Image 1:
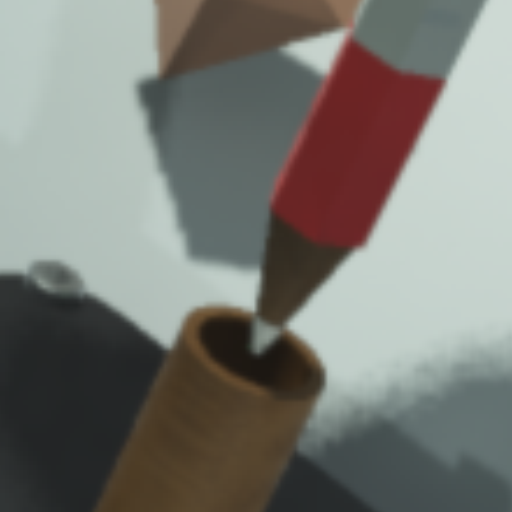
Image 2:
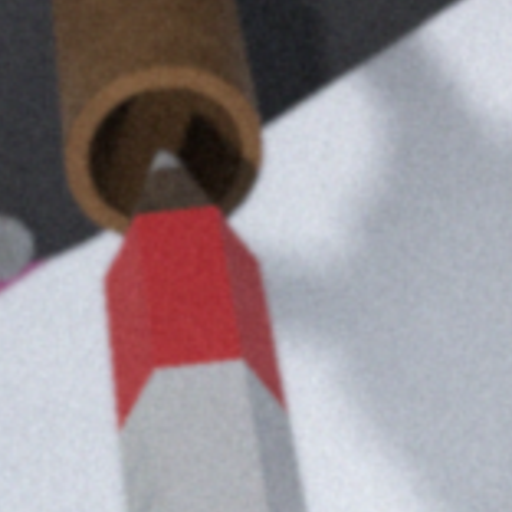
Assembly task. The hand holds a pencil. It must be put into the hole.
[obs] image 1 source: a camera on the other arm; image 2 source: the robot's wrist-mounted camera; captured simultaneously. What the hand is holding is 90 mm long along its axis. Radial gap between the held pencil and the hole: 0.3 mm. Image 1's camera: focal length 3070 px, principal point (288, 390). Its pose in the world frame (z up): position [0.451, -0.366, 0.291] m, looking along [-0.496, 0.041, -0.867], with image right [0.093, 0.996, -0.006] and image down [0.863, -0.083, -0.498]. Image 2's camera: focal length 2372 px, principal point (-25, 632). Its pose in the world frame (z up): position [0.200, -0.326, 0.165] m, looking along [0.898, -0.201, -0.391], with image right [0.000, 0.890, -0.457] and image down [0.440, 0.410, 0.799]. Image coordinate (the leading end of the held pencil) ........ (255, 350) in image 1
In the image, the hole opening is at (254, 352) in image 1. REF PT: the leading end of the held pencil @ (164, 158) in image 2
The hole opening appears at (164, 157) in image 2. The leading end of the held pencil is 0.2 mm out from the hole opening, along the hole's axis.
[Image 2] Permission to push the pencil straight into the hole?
Yes. It's lined up and straight, so guide it straight in.
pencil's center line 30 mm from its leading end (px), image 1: (403, 42)
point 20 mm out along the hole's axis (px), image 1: (351, 150)
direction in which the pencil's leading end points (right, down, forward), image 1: [-0.39, 0.78, 0.49]
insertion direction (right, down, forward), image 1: [-0.39, 0.78, 0.49]
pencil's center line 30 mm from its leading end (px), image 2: (204, 430)
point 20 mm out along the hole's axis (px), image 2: (190, 328)
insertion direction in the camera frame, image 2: [-0.01, -0.65, 0.76]
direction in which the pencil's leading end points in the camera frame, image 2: [-0.01, -0.65, 0.76]
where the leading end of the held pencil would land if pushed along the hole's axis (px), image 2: (164, 157)
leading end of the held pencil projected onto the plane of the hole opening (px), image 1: (254, 351)
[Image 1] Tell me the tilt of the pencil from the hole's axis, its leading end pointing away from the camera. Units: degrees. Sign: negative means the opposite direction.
0
